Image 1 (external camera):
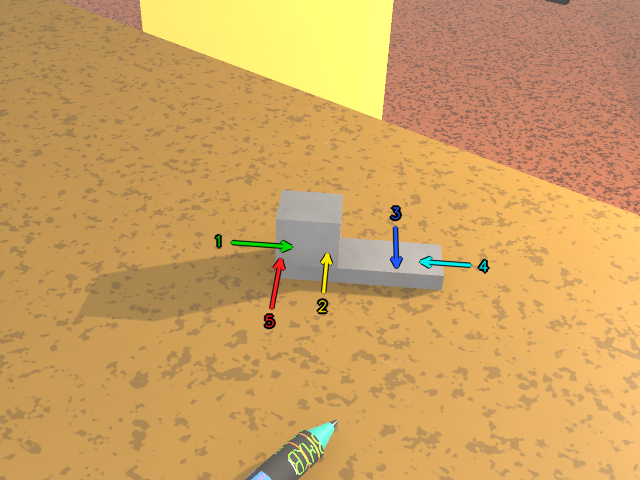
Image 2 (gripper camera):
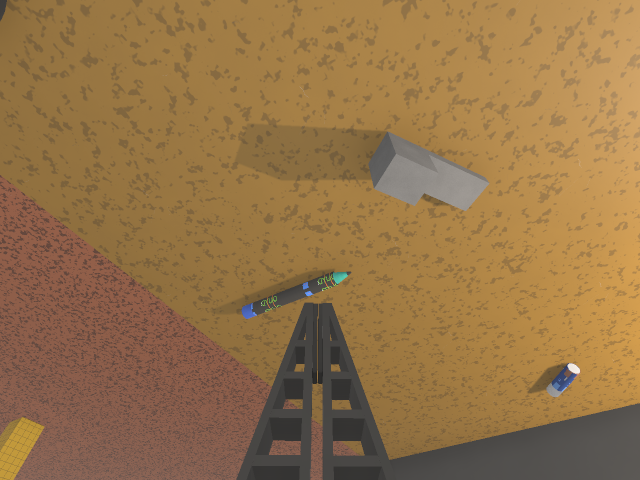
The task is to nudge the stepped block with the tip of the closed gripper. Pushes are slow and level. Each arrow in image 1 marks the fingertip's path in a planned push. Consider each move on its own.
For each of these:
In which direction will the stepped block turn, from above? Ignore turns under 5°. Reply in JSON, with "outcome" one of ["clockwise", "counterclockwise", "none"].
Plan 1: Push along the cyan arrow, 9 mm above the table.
{"outcome": "none"}
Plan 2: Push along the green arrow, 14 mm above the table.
{"outcome": "none"}
